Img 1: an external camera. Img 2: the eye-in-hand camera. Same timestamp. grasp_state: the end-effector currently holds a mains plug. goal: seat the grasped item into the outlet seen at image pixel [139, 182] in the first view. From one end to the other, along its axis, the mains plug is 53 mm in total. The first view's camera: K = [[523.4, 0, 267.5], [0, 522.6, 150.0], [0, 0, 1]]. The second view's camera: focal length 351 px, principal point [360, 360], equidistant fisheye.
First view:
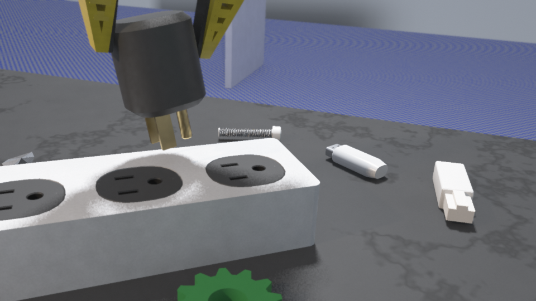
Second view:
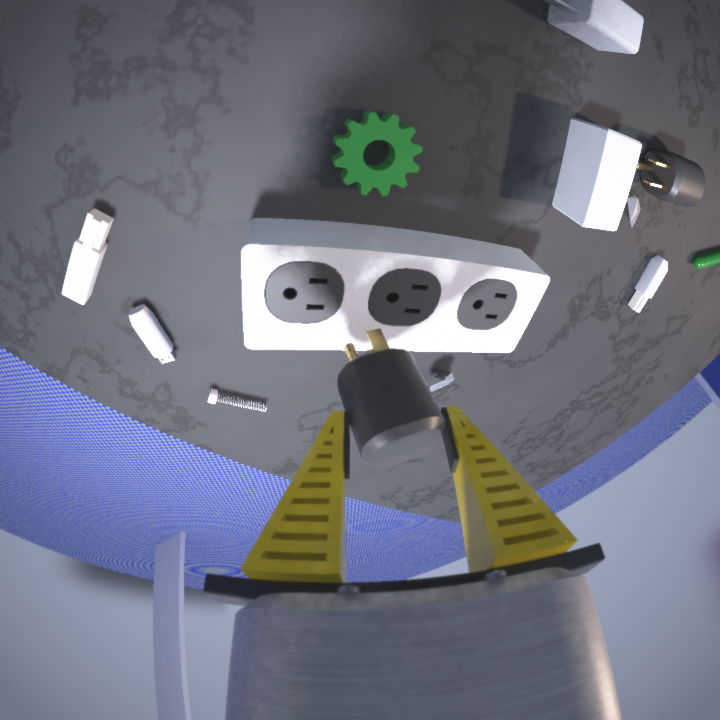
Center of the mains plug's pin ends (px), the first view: [174, 141]
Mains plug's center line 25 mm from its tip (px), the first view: [162, 85]
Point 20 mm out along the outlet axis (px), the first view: [136, 135]
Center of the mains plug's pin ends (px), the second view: [361, 342]
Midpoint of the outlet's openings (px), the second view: [405, 299]
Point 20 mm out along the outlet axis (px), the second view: [418, 327]
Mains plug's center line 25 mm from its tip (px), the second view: [380, 388]
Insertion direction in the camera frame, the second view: [-0.17, -0.69, 0.71]
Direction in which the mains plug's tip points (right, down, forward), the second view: [-0.30, -0.75, 0.59]
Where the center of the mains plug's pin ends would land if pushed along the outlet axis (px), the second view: [358, 331]
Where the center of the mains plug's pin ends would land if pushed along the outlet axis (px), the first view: [175, 158]
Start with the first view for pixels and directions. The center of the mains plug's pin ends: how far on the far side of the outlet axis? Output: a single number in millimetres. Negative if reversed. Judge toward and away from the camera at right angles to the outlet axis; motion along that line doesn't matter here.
+21
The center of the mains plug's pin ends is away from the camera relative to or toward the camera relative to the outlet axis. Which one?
Away
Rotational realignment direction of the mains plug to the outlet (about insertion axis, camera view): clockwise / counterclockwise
clockwise
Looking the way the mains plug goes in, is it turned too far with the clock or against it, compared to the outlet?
Against it
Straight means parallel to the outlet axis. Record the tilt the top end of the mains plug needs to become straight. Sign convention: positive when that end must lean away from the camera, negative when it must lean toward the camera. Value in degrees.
-4°
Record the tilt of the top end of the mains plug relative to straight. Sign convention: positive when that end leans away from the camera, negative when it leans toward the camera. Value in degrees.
4°
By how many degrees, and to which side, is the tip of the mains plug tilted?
10° to the right
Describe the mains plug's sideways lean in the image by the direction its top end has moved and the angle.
Left, 10°
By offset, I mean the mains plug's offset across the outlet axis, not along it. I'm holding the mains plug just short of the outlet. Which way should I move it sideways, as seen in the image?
Left.
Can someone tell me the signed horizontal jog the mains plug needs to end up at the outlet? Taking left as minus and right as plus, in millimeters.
-15 mm
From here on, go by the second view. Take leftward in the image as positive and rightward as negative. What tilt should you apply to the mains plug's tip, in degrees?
-5°
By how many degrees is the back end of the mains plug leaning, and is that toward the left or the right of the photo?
5°, toward the right.
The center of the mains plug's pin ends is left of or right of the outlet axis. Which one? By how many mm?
25 mm left
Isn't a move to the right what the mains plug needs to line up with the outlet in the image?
Yes
